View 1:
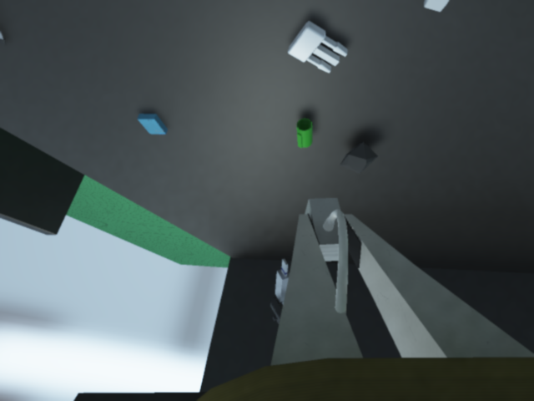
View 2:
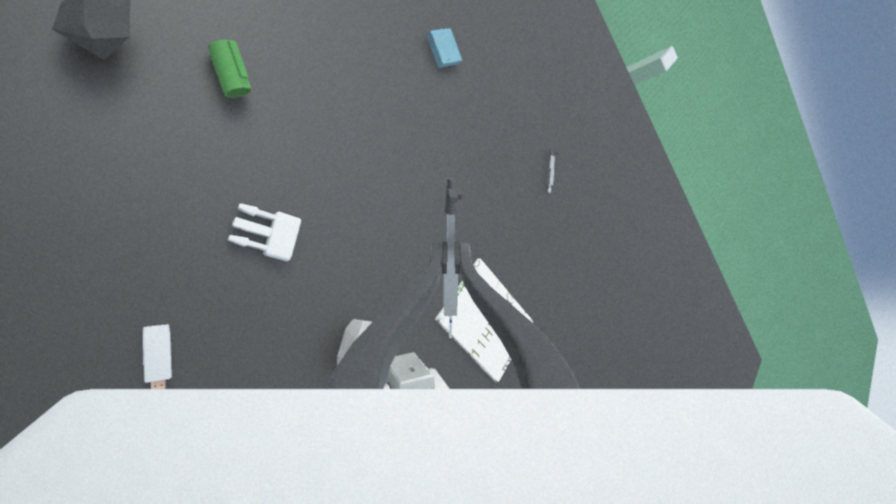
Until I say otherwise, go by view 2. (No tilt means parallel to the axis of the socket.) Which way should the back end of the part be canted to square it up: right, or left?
It should be canted left.
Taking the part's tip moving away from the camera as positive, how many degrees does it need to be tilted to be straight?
-10°
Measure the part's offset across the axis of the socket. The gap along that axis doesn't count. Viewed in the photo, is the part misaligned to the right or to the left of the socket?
Right
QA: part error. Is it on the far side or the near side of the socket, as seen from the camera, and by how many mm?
Far side, 3.0 mm
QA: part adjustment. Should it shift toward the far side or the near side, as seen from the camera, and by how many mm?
Near side, 3.0 mm
